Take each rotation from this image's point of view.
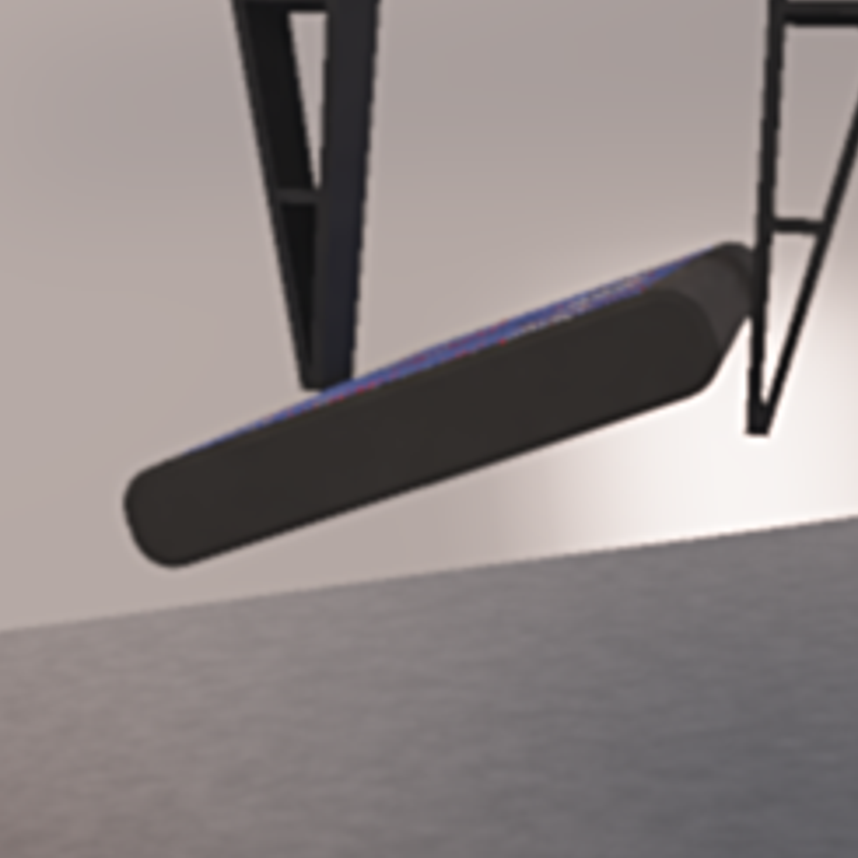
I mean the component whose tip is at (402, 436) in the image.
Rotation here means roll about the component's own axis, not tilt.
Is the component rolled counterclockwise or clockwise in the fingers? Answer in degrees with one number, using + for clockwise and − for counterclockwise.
-25

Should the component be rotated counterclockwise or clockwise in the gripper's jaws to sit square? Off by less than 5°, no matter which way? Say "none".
clockwise
